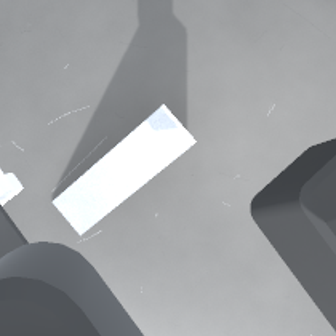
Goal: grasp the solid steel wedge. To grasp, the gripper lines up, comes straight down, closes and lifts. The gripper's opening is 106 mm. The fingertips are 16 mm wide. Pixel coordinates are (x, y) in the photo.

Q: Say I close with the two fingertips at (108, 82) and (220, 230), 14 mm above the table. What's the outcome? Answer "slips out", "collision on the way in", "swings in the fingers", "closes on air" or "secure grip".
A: secure grip
